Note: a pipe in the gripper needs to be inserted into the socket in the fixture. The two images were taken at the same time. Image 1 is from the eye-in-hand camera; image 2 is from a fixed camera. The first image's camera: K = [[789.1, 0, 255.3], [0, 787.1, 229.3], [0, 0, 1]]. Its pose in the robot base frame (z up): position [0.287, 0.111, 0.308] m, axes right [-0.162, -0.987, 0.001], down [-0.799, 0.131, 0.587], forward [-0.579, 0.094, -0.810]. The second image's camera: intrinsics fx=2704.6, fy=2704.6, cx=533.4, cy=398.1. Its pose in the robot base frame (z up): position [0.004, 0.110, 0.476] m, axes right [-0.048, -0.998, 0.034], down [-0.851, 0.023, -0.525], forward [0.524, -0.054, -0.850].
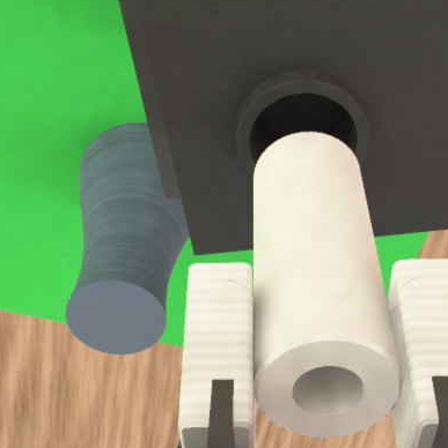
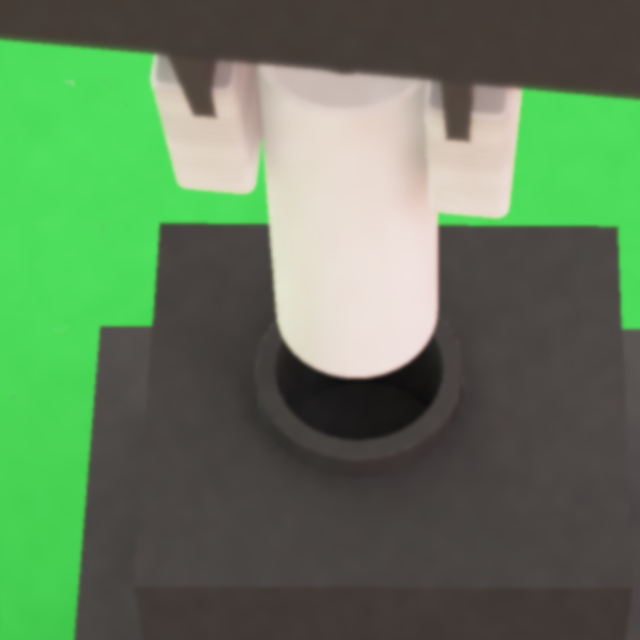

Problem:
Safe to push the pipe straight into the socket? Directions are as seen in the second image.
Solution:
Yes. It's lined up and straight, so guide it straight in.
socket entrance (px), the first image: (303, 142)
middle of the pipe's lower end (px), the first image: (306, 178)
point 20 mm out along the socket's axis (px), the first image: (308, 193)
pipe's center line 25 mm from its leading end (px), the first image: (314, 256)
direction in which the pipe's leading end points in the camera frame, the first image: [0.00, -0.59, 0.81]
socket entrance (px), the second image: (359, 368)
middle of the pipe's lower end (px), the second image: (357, 309)
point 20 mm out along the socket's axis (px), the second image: (356, 286)
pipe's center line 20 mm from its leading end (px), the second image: (353, 222)
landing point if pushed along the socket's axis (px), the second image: (359, 368)
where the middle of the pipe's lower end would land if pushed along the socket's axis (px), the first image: (303, 142)
